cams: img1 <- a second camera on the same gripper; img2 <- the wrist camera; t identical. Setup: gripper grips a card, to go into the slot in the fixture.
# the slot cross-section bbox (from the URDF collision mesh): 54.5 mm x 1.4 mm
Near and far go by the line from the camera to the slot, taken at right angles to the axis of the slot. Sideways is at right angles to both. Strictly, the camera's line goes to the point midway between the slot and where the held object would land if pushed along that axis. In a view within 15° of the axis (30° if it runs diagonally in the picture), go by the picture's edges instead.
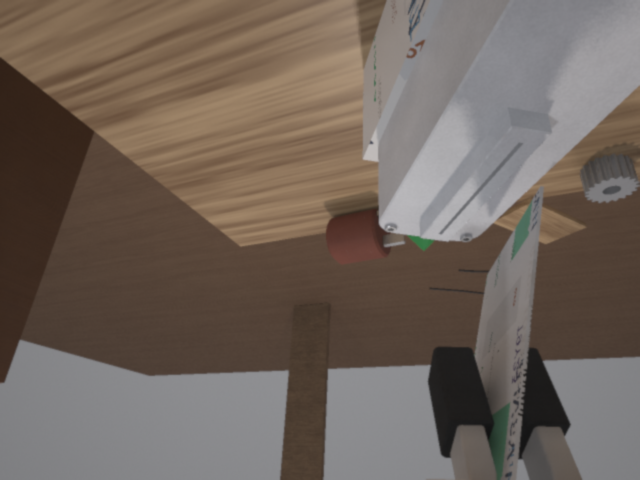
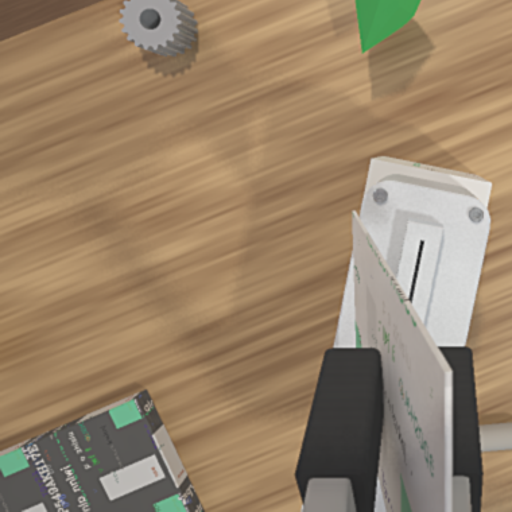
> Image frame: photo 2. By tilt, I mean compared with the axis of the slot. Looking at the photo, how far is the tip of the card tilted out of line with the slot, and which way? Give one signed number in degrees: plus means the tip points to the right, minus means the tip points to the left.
-16.3°
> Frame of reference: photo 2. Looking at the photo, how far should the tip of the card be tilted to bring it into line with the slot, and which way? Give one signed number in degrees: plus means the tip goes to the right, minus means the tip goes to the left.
16.3°
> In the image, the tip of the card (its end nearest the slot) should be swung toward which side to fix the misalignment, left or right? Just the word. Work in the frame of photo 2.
right
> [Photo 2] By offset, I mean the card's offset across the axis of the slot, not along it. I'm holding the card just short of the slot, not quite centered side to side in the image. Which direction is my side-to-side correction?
Rightward.
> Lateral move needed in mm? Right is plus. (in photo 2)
16.6 mm
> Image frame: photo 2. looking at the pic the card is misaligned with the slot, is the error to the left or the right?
to the left
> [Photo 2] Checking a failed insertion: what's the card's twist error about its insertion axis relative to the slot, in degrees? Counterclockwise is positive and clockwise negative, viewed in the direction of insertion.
12.6°
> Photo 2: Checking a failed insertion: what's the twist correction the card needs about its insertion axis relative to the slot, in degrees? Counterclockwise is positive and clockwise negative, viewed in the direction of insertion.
-12.6°
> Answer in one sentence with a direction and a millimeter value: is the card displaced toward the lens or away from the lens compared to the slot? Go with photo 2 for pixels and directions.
It is displaced 7.0 mm toward the lens.
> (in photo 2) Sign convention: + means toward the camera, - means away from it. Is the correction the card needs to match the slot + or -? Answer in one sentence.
The correction is -.
